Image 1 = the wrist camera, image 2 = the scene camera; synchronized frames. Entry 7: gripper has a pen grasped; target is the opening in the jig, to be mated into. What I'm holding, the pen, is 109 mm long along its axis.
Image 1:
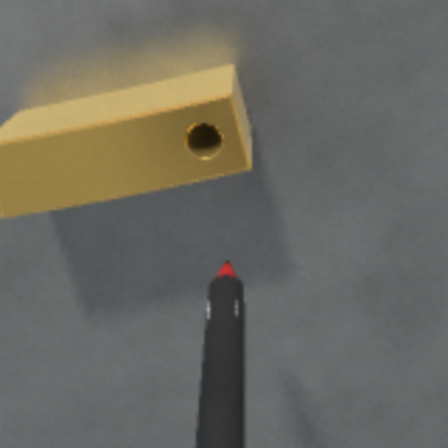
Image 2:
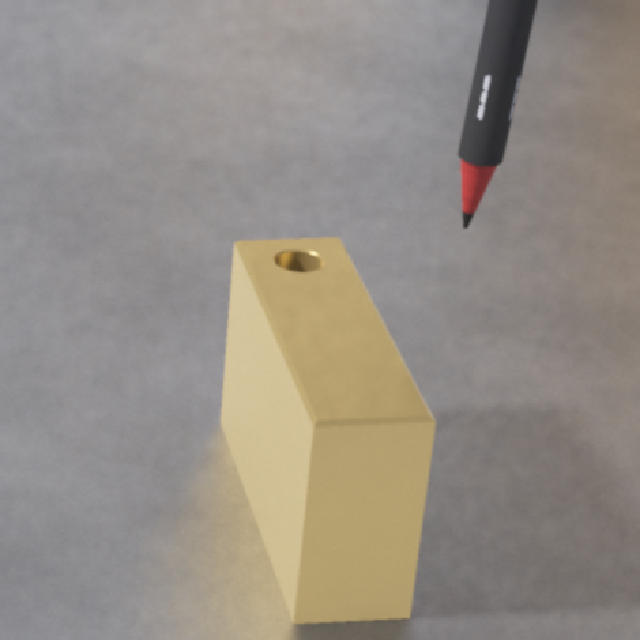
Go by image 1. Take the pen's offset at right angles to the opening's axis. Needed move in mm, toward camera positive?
30.3 mm
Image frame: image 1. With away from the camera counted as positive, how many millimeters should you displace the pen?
-30.3 mm
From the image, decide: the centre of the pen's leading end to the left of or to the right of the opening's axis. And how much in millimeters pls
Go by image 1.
right, 8.9 mm
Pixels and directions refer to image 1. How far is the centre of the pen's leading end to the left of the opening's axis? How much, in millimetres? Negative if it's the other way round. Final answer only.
-8.9
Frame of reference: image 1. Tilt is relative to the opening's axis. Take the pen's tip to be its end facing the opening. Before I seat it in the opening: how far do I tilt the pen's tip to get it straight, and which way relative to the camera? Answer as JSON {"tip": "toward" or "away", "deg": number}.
{"tip": "away", "deg": 3.8}
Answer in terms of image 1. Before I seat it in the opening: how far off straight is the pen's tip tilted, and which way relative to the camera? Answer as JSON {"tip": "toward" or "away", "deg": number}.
{"tip": "toward", "deg": 3.8}
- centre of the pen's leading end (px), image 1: (227, 261)
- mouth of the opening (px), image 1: (204, 140)
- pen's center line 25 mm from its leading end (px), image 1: (225, 310)
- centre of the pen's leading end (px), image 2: (465, 228)
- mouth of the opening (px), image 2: (299, 260)
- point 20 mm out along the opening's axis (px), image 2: (308, 166)
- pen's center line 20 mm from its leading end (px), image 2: (485, 133)
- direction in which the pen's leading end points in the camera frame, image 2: [-0.08, 0.86, 0.51]
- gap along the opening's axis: 6.8 mm
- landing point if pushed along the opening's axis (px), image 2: (461, 259)
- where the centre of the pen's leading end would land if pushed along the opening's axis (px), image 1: (228, 251)
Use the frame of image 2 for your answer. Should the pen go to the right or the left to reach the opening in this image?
The left
